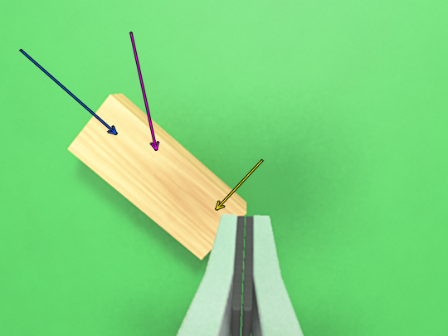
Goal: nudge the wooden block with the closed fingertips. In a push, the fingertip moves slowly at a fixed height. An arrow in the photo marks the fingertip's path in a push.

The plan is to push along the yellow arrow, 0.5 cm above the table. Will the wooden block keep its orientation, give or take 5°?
No.
